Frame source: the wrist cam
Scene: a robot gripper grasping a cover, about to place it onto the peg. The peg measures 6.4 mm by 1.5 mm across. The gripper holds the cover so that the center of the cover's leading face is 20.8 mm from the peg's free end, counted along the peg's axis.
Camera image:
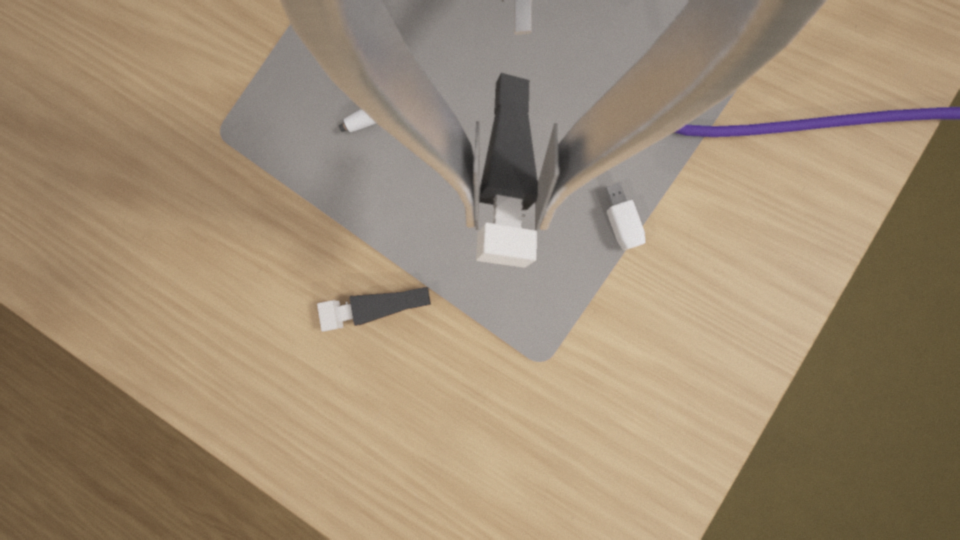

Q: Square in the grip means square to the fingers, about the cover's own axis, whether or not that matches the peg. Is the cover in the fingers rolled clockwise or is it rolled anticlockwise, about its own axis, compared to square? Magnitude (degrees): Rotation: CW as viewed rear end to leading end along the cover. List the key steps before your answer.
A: Across its leading end, its midline runs from x=497, y=77 to x=526, y=84
Square in the fingers, that would run from x=497, y=80 to x=527, y=81
So it's rolled about 17° clockwise
Final answer: clockwise, 17°
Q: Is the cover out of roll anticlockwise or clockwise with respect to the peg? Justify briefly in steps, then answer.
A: Across its leading end, its midline runs from x=497, y=77 to x=526, y=84
Matched to the peg, that would run from x=497, y=81 to x=528, y=80
So it's rolled about 24° clockwise
Final answer: clockwise
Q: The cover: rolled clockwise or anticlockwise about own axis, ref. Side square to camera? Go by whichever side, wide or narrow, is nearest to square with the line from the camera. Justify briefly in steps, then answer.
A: Across its leading end, its midline runs from x=497, y=77 to x=526, y=84
Square to the camera, that would run from x=497, y=81 to x=528, y=81
So it's rolled about 19° clockwise
Final answer: clockwise
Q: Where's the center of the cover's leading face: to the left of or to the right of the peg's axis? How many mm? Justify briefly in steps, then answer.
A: Leading end at x=512, y=81, peg at x=522, y=32
Gap along the axis ≈ 20.8 mm
Pushed straight on, it lands at x=513, y=34
Its miss has a component of 9.5 px to the left
Scale that way ≈ 2.71 px/mm
Offset = 9.5 / 2.71 = 3.5 mm
Final answer: left, 3.5 mm
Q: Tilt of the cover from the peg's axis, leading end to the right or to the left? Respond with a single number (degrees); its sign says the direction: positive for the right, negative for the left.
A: 1
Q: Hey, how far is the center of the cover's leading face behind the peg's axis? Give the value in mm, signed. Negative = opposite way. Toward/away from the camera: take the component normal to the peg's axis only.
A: 0.7
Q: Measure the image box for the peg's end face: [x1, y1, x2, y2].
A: [514, 30, 531, 34]
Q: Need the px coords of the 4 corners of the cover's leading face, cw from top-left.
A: x=500, y=71, x=530, y=79, x=523, y=90, x=495, y=83
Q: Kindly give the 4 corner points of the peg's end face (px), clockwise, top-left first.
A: x=514, y=31, x=531, y=30, x=531, y=33, x=514, y=34
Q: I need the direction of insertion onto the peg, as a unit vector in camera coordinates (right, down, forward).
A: [0.03, -0.96, 0.28]
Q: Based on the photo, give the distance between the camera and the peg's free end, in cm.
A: 18.3 cm
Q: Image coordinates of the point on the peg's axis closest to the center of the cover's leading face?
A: x=522, y=79
